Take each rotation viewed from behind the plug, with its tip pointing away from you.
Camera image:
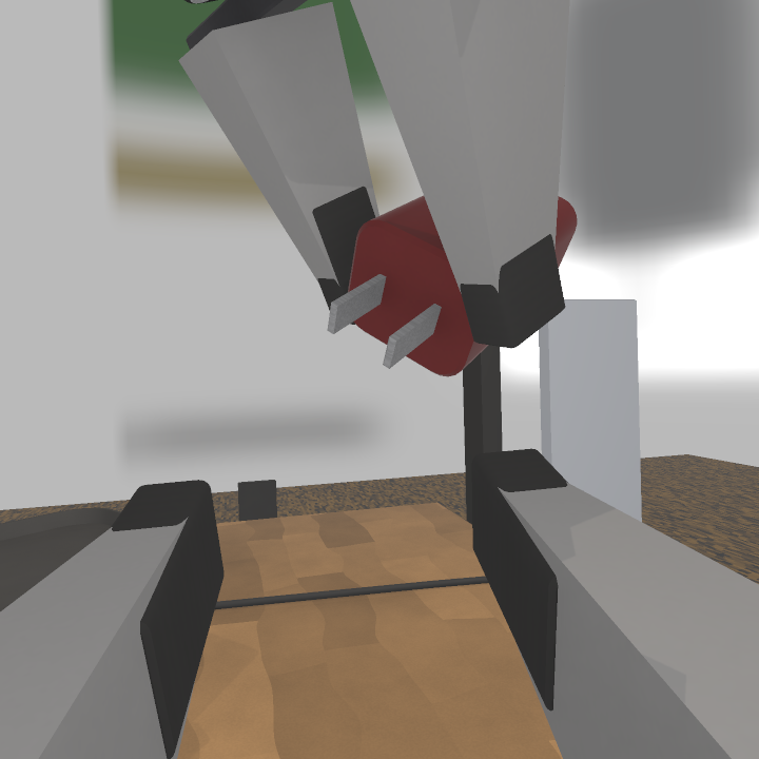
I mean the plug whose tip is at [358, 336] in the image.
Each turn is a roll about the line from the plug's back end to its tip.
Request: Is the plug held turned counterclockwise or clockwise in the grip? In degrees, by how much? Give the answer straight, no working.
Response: 31° counterclockwise
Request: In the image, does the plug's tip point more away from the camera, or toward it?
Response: Toward
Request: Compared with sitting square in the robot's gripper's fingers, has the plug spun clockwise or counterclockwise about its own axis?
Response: Counterclockwise
